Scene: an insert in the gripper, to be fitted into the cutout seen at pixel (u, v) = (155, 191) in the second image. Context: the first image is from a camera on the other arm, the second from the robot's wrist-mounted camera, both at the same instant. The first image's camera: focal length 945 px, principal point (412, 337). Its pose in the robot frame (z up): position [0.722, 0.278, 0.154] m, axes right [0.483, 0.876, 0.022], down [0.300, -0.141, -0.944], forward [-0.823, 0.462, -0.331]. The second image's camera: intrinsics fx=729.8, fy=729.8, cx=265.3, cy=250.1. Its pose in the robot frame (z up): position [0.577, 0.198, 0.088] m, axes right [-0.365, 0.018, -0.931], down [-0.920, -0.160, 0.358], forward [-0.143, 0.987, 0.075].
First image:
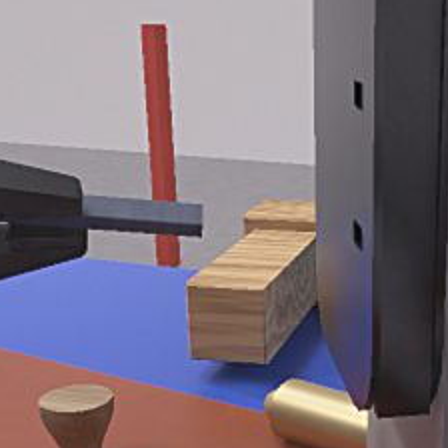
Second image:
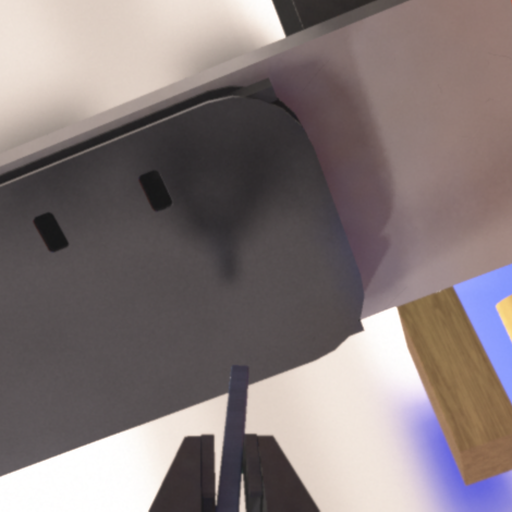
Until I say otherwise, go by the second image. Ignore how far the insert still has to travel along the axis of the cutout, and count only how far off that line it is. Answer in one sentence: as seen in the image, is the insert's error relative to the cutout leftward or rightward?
Its error is rightward.

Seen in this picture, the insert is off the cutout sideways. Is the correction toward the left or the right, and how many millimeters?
Toward the left, 17.5 mm

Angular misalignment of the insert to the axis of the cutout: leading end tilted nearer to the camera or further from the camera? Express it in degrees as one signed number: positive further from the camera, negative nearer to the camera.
-3

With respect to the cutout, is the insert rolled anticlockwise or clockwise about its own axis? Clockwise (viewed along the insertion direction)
clockwise

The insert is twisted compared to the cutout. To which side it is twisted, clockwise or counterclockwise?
Clockwise

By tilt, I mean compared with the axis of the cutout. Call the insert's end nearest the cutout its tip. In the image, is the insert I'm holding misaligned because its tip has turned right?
Yes

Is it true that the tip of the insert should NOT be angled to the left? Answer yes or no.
no

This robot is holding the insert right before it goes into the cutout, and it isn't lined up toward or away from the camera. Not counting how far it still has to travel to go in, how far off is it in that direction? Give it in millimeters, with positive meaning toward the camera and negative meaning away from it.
-29.6 mm

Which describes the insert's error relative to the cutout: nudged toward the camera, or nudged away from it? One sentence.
It's nudged away from the camera.
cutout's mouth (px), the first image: (357, 236)
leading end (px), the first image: (202, 220)
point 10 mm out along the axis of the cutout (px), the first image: (301, 238)
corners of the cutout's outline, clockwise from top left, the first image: (353, 218), (362, 229), (362, 254), (353, 243)
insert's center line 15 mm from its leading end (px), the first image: (125, 214)
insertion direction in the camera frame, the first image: [0.97, -0.06, 0.23]
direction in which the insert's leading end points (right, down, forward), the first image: [0.96, 0.05, 0.26]
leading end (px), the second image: (239, 381)
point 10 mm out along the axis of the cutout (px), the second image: (152, 207)
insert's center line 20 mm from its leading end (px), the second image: (233, 451)
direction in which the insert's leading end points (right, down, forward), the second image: [0.02, -0.44, 0.90]
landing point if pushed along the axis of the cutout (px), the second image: (234, 317)
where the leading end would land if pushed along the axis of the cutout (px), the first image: (327, 217)
